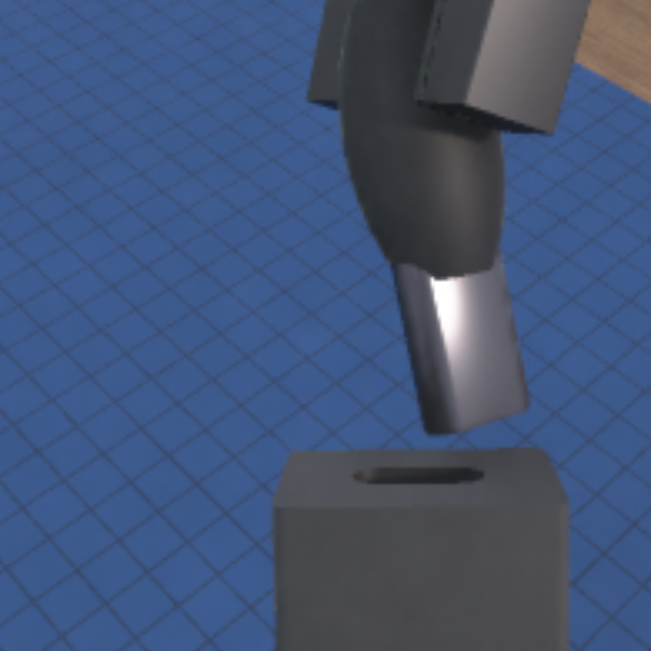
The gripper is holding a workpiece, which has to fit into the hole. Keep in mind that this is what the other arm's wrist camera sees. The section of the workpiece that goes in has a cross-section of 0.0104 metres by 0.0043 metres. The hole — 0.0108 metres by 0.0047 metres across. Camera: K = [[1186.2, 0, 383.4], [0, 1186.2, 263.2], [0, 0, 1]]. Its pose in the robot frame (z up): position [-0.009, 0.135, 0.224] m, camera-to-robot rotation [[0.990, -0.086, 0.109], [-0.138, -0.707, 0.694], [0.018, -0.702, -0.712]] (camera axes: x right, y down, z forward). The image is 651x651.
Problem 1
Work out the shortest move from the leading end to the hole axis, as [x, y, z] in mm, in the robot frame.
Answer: [-5.5, -1.9, 2.0]
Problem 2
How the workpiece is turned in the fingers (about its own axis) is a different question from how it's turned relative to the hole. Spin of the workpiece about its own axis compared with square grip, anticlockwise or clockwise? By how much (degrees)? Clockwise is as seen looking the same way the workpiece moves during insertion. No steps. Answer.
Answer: 0°
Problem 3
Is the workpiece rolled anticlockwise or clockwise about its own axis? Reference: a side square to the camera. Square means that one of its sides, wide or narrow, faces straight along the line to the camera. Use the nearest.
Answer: anticlockwise
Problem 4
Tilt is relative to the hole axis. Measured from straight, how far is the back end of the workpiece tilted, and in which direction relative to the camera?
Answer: 4°, away from the camera
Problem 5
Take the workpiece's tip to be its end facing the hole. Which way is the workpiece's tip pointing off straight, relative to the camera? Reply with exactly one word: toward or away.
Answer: toward
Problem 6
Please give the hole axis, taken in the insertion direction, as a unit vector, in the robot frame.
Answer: [-0.06, -0.63, -0.77]
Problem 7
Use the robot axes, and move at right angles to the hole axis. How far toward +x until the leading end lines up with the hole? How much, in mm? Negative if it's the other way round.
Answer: -5.5
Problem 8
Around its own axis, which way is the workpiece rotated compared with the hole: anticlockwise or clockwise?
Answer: anticlockwise
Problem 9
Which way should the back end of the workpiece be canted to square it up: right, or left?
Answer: It should be canted right.
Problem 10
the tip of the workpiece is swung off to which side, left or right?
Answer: right
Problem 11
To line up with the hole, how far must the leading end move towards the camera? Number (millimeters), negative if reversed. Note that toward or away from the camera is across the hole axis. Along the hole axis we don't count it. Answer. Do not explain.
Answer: +3.7
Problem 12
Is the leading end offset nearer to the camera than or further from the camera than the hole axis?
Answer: further
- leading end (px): (478, 421)
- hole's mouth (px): (418, 475)
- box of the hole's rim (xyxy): [353, 467, 484, 484]
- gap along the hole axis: 3.6 mm
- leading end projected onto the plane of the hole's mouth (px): (478, 463)
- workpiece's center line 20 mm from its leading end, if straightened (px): (476, 183)
